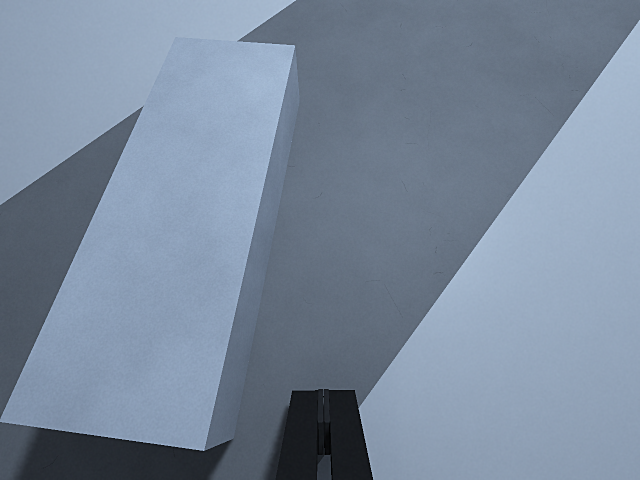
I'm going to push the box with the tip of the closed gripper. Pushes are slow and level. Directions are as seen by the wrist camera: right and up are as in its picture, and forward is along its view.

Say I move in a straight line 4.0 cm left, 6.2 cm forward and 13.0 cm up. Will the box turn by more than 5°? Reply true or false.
true

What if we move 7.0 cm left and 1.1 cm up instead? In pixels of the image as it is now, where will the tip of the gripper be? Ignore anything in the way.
(154, 375)

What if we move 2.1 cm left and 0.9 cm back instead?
(270, 414)

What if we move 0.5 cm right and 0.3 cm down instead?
(336, 409)

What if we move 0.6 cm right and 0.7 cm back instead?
(339, 412)

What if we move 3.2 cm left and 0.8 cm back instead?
(242, 413)
